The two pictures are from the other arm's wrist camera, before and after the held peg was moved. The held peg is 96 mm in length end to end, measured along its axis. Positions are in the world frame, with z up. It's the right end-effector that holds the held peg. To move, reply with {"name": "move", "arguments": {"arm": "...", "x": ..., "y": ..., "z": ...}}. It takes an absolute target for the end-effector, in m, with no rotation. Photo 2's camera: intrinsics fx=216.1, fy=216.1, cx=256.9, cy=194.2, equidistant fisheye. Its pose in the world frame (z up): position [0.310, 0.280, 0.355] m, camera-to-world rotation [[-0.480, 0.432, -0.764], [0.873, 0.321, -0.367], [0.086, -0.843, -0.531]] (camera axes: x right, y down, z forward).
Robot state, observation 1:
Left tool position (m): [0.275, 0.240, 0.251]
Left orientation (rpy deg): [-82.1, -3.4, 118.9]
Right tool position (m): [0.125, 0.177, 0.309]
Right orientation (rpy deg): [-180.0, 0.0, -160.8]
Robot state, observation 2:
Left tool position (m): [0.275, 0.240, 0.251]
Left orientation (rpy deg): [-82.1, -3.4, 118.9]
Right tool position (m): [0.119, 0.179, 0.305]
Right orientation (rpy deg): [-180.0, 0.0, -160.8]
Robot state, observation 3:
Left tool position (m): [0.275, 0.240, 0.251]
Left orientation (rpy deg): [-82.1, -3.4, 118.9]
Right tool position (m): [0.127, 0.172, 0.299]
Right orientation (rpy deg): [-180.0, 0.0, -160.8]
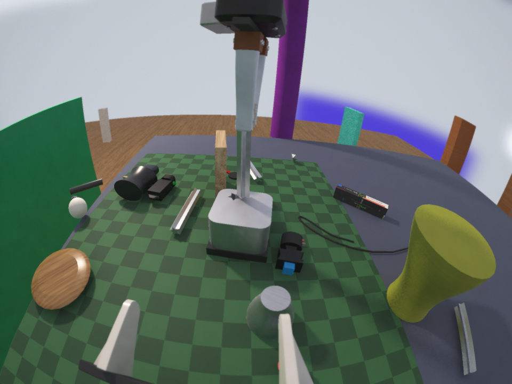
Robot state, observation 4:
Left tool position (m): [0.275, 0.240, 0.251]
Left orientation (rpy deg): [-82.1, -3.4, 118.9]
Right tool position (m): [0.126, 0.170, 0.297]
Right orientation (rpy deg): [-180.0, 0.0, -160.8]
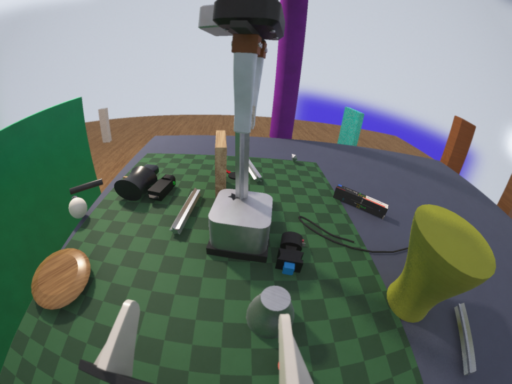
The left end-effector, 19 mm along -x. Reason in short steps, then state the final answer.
Now at [0.275, 0.240, 0.251]
Move by [-0.019, 0.000, 0.000]
x: 0.275 - 0.019 = 0.256
y: 0.240 + 0.000 = 0.240
z: 0.251 + 0.000 = 0.251
Final answer: {"name": "move", "arguments": {"arm": "left", "x": 0.256, "y": 0.240, "z": 0.251}}
